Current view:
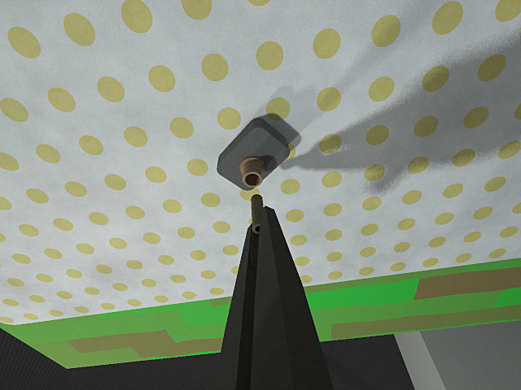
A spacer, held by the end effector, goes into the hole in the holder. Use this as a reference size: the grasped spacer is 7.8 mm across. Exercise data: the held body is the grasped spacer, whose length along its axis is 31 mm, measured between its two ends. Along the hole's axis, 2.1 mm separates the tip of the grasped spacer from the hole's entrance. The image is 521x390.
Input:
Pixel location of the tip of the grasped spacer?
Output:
(256, 199)
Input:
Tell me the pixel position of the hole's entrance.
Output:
(252, 179)
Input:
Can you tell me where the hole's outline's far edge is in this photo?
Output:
(252, 185)
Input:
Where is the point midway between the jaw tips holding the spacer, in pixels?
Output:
(260, 217)
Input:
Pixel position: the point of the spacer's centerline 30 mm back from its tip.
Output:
(259, 227)
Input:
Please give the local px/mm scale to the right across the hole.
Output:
1.6
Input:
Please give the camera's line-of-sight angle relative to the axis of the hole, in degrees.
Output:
37 degrees
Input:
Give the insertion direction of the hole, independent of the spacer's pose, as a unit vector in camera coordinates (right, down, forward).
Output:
[-0.03, -0.64, 0.77]
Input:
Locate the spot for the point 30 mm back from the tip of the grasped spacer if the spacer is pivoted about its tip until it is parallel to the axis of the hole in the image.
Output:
(257, 232)
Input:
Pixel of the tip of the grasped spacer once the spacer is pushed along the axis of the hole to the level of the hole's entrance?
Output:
(256, 197)
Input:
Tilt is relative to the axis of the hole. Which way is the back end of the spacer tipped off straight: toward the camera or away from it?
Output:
The back end is tipped toward the camera.
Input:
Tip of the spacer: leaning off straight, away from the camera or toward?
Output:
Away
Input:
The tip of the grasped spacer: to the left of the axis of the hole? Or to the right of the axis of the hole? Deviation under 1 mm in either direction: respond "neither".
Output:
Right
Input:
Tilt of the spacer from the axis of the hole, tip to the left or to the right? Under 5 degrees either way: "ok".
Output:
ok
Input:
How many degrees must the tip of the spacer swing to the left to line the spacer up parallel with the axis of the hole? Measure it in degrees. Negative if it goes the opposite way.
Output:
-2
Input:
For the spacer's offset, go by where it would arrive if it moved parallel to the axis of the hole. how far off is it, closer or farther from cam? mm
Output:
farther, 14.4 mm
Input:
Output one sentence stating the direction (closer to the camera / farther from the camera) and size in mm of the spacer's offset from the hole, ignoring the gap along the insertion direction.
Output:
The spacer is 14.4 mm farther from the camera.
